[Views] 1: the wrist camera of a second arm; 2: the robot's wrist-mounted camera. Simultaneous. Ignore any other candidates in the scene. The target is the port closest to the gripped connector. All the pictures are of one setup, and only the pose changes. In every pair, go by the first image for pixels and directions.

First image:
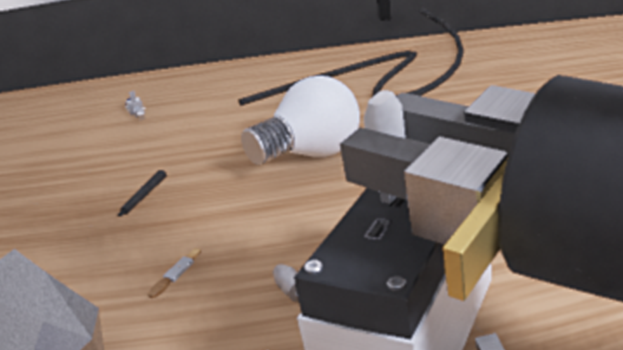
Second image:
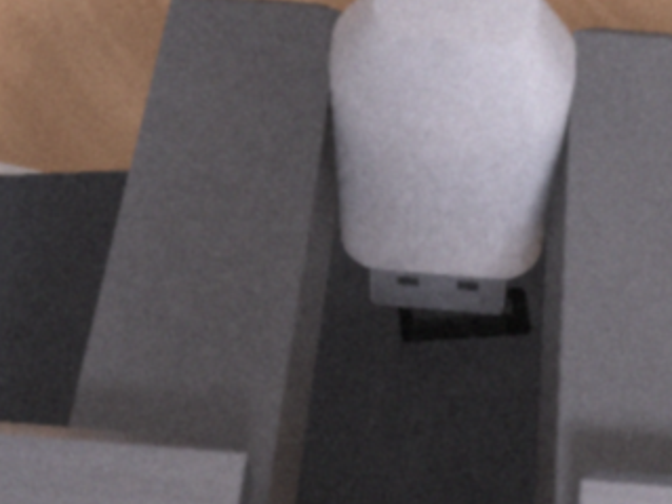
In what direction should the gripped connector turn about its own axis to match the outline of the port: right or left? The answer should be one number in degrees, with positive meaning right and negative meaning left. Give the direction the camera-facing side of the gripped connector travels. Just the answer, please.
+11

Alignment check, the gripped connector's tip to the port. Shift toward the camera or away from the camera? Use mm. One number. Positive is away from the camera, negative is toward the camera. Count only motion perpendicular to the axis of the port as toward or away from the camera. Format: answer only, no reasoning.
+2

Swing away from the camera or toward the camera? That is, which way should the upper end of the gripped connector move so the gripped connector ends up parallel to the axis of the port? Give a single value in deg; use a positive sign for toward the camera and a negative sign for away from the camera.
-5

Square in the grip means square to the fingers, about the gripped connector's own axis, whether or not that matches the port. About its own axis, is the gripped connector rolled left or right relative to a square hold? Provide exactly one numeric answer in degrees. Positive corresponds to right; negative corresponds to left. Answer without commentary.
0

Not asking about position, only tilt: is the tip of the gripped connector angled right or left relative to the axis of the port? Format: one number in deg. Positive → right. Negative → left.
+2

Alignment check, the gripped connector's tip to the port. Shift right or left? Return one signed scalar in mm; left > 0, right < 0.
-2

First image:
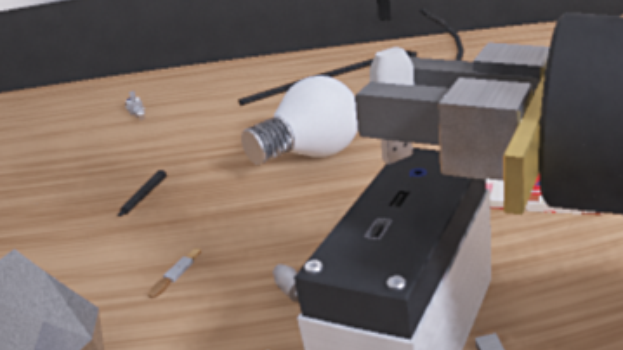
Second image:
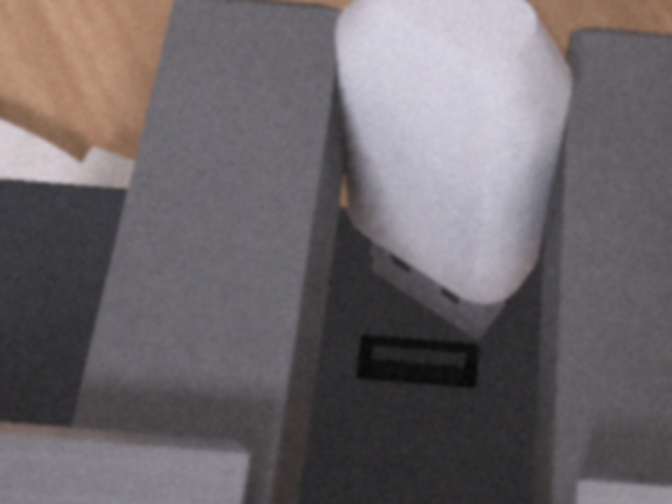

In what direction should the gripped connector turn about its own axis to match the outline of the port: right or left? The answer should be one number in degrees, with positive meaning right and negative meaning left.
+30

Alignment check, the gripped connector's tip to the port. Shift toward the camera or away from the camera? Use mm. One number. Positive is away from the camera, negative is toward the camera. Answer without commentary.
-1

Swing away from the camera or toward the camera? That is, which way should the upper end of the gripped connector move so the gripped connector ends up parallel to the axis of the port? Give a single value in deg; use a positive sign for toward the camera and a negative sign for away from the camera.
0

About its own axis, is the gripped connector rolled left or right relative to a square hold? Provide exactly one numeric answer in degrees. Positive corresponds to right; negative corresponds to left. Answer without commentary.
-30

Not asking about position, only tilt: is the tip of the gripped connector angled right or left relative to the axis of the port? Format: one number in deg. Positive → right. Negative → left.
0

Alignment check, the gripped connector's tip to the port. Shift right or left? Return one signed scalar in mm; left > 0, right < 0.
+1

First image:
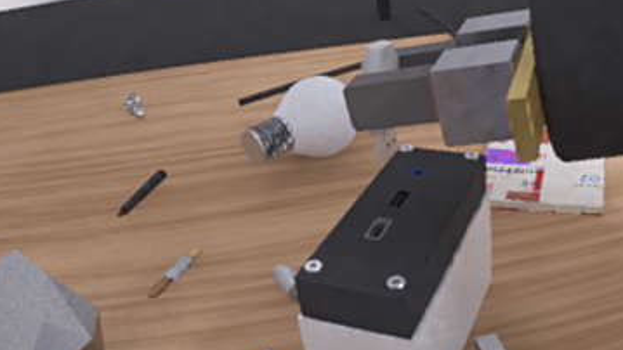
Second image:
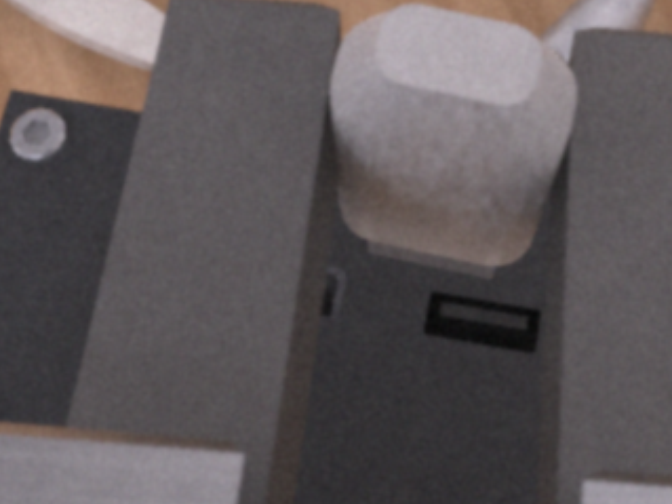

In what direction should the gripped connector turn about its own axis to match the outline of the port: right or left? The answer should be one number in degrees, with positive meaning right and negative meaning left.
+2

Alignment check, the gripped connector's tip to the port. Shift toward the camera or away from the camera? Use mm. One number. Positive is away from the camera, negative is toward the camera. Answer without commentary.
+4

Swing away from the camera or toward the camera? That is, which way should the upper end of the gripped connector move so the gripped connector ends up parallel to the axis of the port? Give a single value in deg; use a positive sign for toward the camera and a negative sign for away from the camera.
+3

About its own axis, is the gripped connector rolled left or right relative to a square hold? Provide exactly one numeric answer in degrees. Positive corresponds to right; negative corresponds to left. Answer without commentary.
-7

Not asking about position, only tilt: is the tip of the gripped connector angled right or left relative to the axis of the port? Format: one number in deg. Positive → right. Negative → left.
0

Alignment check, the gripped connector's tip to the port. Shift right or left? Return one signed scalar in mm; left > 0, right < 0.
-4

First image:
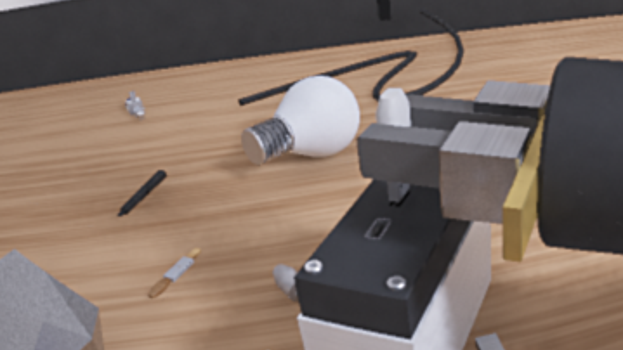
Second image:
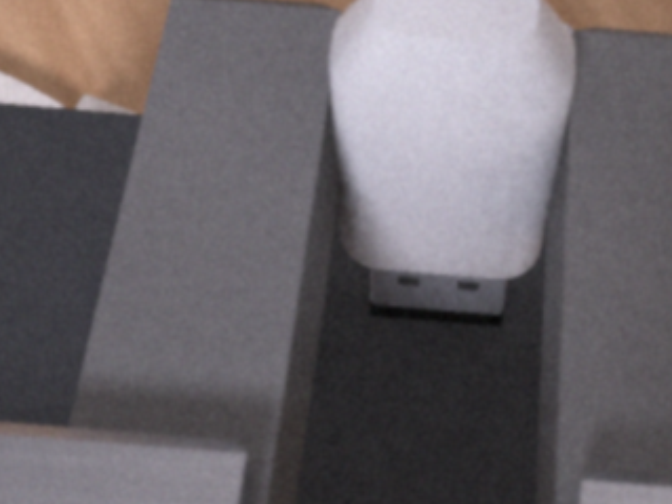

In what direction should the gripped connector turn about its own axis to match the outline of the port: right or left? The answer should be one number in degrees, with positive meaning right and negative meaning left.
0

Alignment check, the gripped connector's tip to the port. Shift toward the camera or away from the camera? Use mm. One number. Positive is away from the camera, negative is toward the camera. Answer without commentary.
0

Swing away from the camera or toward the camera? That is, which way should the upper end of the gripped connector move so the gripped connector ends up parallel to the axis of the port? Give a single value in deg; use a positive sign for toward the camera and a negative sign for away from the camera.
0

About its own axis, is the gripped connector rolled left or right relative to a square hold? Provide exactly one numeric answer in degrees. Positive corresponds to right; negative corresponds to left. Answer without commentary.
0

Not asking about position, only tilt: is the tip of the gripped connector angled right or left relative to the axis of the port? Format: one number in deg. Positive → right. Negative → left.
0

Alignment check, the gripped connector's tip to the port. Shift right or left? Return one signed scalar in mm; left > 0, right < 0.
0

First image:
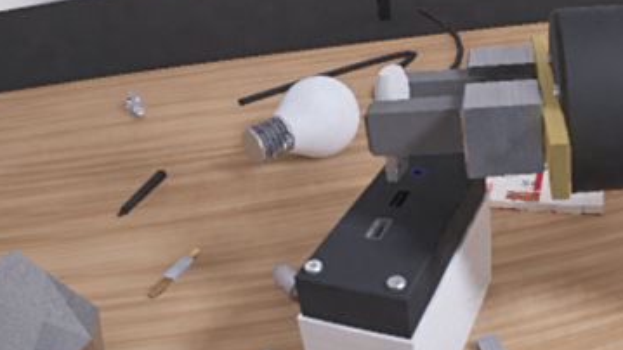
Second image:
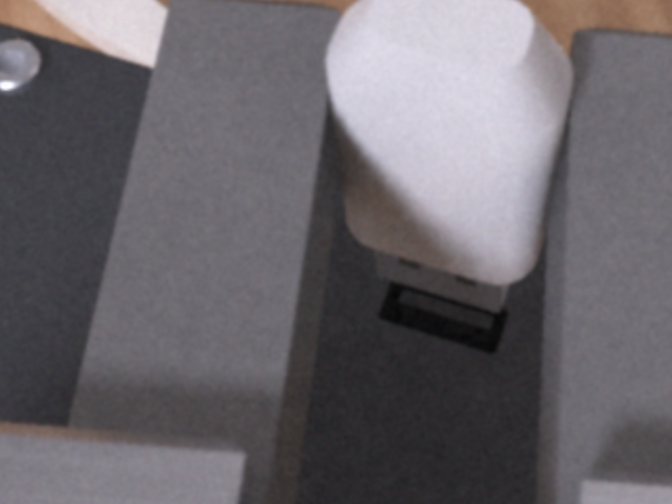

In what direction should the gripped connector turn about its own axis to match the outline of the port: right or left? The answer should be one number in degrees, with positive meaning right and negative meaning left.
0

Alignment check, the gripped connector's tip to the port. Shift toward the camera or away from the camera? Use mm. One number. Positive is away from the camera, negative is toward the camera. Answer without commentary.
0

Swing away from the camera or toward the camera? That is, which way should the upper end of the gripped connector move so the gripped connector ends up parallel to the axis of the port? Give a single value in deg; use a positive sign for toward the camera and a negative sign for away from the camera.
0

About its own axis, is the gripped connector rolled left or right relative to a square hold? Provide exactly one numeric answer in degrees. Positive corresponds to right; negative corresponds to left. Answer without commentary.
-13

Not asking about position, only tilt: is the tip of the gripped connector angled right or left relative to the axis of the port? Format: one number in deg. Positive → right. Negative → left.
0

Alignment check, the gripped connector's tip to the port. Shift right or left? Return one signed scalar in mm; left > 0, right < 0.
0

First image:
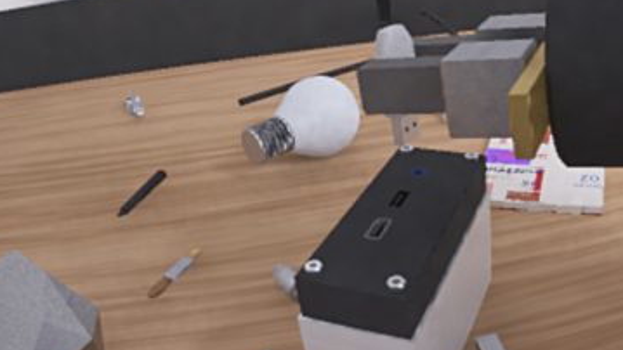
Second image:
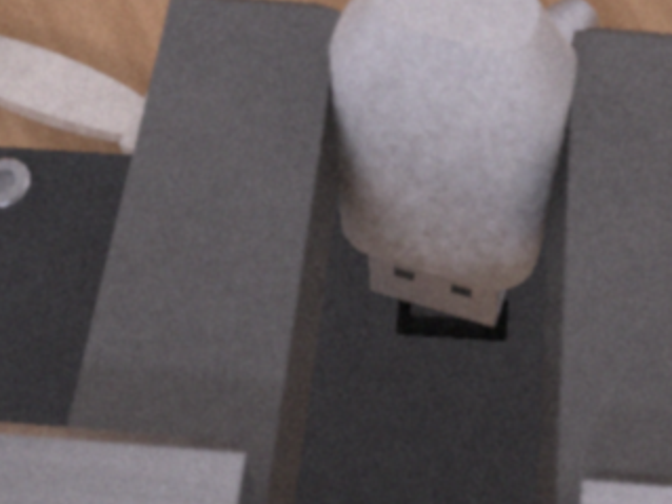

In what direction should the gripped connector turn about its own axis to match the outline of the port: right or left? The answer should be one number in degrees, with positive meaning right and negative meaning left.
+13

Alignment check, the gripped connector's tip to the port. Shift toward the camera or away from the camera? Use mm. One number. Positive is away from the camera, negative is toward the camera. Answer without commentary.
+2

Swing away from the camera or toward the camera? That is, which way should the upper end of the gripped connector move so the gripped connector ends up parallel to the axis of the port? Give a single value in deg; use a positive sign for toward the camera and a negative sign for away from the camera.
+5

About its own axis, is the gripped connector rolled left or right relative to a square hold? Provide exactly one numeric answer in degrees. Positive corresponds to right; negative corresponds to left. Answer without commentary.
-13

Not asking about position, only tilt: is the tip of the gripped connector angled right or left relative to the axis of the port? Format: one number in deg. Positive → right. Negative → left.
+5

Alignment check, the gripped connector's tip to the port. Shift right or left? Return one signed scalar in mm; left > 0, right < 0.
+5
